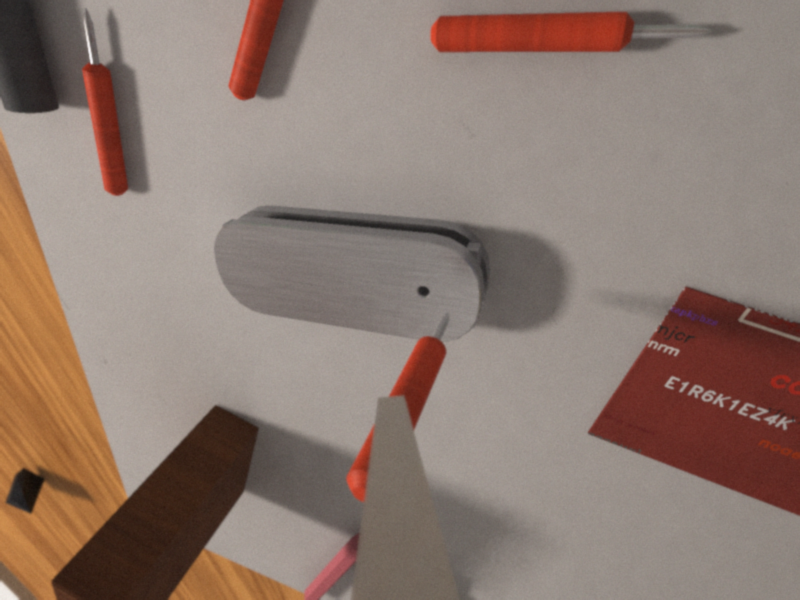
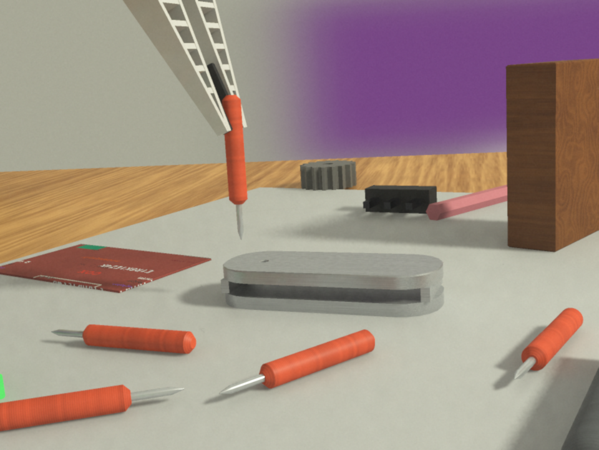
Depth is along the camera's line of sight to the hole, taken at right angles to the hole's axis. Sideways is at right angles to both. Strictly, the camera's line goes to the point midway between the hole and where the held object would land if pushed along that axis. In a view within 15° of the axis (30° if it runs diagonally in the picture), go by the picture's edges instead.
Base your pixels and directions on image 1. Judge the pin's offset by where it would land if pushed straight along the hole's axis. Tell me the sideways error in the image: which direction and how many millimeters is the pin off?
Right, 7.6 mm
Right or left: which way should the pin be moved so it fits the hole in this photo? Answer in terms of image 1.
left
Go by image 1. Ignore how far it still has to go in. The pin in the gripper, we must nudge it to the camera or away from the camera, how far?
Away from the camera, 3.2 mm.
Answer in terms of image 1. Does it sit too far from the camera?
No.
